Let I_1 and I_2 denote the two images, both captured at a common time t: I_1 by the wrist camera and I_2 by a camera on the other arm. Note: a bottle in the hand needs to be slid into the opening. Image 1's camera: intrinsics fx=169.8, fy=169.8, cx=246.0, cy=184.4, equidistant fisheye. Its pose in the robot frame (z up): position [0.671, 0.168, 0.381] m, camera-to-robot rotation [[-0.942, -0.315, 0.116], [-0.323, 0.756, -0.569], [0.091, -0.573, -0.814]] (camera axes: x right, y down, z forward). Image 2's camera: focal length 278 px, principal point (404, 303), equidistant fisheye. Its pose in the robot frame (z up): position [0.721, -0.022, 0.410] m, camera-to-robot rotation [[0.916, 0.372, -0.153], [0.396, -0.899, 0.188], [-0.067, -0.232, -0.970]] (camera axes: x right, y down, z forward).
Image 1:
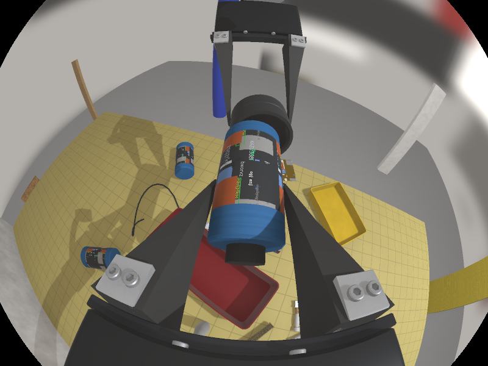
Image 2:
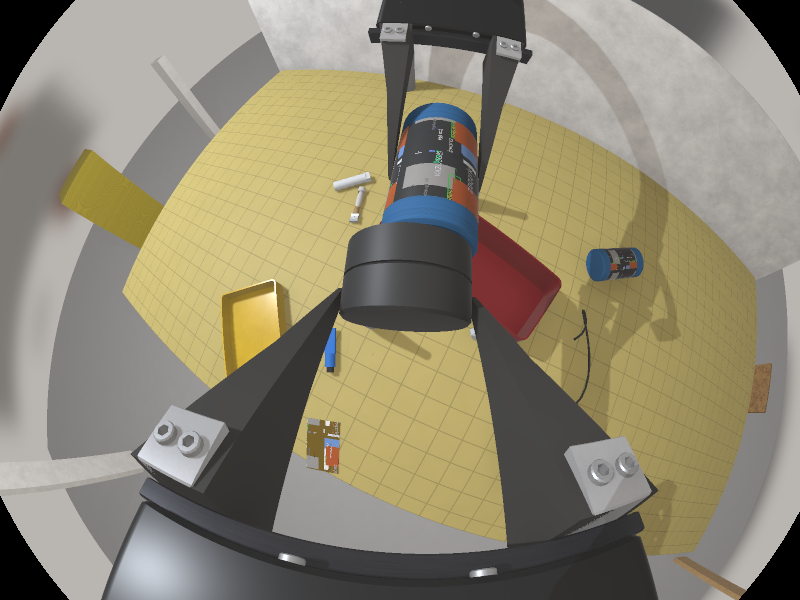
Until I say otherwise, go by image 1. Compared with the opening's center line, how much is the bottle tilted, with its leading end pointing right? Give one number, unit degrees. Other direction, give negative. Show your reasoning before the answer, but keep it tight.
Leading end at (252, 140)
50 mm back along its center line: (249, 182)
If it were straight, that would be at (254, 180)
The difference has a component of 4.5 px left
At about 1.21 px/mm, that's 4.5 / 1.21 = 3.7 mm
Its rear end leans asin(3.7 / 50) = 4° that way, so its leading end points right
Final answer: 4
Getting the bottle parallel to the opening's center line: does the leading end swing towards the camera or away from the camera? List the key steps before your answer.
If it were straight, the bottle would be seen about 40° from end-on
It's seen about 43° from end-on
Its rear end leans 43 - 40 = 3° away from the camera, so its leading end points towards the camera
Final answer: away
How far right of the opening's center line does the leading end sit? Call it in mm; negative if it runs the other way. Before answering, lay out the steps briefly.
Leading end at (252, 140), opening at (261, 138)
Gap along the axis ≈ 3.0 mm
Pushed straight in, it lands at (252, 138)
Its miss has a component of 9.3 px left
Scale that way ≈ 0.98 px/mm
Offset = 9.3 / 0.98 = 9.5 mm
Final answer: -9.5
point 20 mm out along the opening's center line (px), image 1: (262, 152)
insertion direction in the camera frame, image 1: [-0.01, -0.82, 0.58]
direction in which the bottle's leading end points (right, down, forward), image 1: [0.06, -0.85, 0.53]
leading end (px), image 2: (427, 249)
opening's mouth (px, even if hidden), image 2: (409, 252)
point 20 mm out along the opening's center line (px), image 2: (411, 220)
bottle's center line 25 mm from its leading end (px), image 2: (431, 212)
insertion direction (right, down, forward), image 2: [-0.07, 0.97, -0.23]
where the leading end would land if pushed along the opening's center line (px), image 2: (427, 254)
